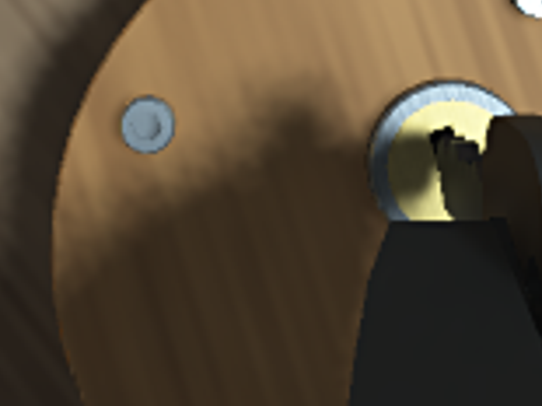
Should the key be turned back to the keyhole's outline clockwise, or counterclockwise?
counterclockwise

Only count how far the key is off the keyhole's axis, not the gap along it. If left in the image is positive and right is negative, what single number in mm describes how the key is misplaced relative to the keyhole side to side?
+1.1 mm

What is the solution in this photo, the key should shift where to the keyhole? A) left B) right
B

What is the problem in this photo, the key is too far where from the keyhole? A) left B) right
A

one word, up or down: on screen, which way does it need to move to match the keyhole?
down
